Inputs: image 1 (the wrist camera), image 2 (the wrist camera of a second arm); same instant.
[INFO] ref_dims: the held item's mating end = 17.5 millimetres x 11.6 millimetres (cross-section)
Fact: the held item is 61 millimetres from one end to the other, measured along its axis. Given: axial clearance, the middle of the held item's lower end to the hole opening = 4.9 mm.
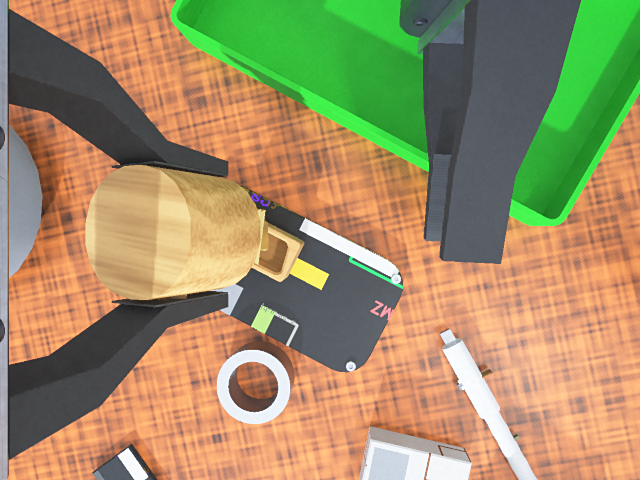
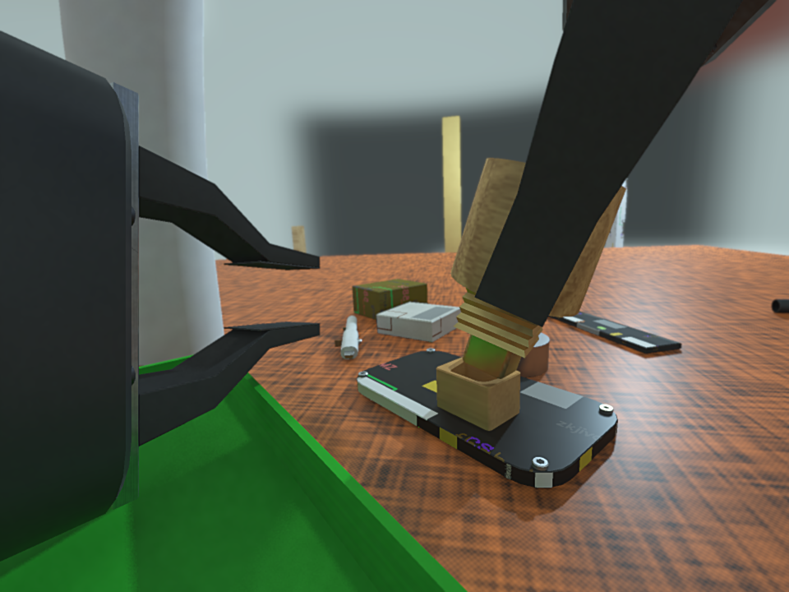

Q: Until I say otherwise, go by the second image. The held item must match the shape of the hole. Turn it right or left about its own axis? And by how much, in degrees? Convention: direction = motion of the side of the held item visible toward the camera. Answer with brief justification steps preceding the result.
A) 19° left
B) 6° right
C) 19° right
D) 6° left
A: Across its leading end, its midline runs from (463, 354) to (509, 376)
Matched to the hole, that would run from (467, 352) to (506, 378)
So it's rolled about 19° right
So: A
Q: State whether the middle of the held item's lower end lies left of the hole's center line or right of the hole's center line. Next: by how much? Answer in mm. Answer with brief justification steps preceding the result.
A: Leading end at (486, 364), hole at (477, 369)
Gap along the axis ≈ 4.9 mm
Pushed straight in, it lands at (486, 378)
Its miss has a component of 9.1 px right
Scale that way ≈ 3.01 px/mm
Offset = 9.1 / 3.01 = 3.0 mm
So: 3.0 mm right
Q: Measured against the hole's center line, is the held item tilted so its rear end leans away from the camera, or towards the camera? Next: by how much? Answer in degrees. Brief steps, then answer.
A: Leading end at (486, 364)
10 mm back along its center line: (495, 338)
If it were straight, that would be at (486, 335)
The difference has a component of 0.7 px towards the camera
At about 0.96 px/mm, that's 0.7 / 0.96 = 0.7 mm
Its rear end leans asin(0.7 / 10) = 4° that way, so its leading end points away from the camera
So: 4° towards
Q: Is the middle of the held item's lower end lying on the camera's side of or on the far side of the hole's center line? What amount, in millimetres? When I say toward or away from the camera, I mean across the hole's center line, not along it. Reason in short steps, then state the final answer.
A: Leading end at (486, 364), hole at (477, 369)
Gap along the axis ≈ 4.9 mm
Pushed straight in, it lands at (486, 378)
Its miss has a component of 8.9 px towards the camera
Scale that way ≈ 1.18 px/mm
Offset = 8.9 / 1.18 = 7.5 mm
So: 7.5 mm to the camera's side
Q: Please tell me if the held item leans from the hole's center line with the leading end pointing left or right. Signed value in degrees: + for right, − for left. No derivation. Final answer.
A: -17
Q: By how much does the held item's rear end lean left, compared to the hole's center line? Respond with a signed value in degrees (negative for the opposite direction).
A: -17
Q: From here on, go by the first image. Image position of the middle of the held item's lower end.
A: (251, 232)
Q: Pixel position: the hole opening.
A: (265, 249)
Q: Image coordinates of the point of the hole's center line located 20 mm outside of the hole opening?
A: (254, 252)
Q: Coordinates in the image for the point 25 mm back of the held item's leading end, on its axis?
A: (214, 232)
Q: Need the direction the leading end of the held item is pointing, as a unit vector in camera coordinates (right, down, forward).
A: [0.38, 0.00, 0.93]
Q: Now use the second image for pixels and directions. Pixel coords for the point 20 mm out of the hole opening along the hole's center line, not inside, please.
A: (476, 314)
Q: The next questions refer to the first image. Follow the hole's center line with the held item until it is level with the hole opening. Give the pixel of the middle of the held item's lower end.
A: (254, 232)
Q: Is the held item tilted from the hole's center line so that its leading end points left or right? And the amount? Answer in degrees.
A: 17° right
